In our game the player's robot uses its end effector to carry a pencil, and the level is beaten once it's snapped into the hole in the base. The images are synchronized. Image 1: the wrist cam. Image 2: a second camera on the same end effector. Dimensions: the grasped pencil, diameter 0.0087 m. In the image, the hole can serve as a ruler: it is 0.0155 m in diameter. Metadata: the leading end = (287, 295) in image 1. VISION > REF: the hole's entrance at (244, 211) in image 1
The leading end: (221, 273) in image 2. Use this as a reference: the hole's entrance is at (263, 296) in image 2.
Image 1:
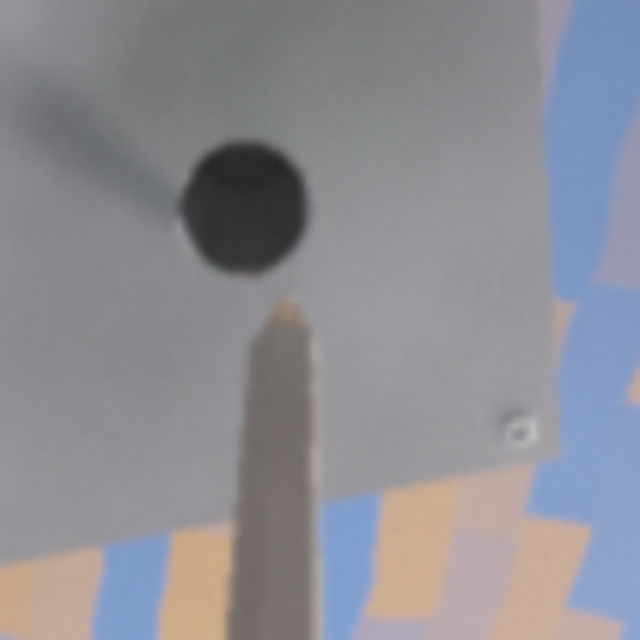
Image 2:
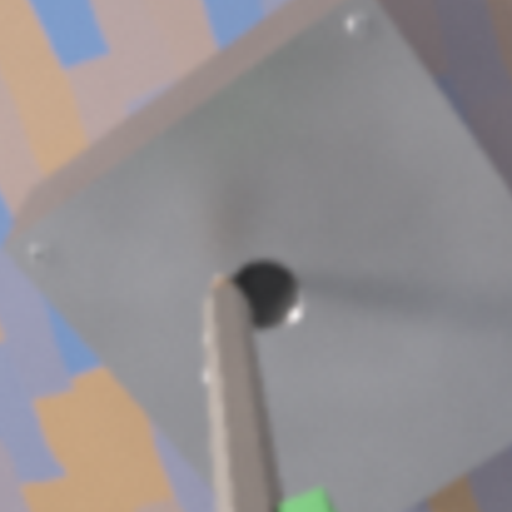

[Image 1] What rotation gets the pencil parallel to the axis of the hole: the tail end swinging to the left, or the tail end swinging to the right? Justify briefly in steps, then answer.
Leading end at (287, 295)
50 mm back along its center line: (279, 503)
If it were straight, that would be at (302, 488)
The difference has a component of 24.1 px to the left
At about 10.31 px/mm, that's 24.1 / 10.31 = 2.3 mm
Its tail end leans asin(2.3 / 50) = 3° that way, so its leading end points to the right
So: Right
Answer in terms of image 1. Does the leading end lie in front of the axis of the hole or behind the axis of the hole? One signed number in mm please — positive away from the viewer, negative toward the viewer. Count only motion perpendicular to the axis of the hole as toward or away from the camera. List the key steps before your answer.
Image 1: leading end at (287, 295), hole at (244, 211)
Image 2: leading end at (221, 273), hole at (263, 296)
Let g be the gap along the axis, d the offset away from image 1's camera, and s the offset to the right in image 1
s ≈ 4.7 mm
In image 1 it looks 9.5 mm out along the axis: 0.3 g + 0.95 d - 0.04 s = 9.5
In image 2 it looks -5.5 mm out along the axis: 0.42 g - 0.85 d + 0.32 s = -5.5
Solving: g = 2.4 mm, d = 9.4 mm
So: 9.4
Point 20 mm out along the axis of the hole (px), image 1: (245, 272)
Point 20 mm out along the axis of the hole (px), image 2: (268, 340)
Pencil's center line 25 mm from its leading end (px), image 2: (227, 322)
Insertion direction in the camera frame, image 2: [-0.02, -0.29, 0.96]
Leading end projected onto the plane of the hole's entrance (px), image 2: (221, 269)
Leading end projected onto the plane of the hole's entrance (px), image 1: (287, 288)
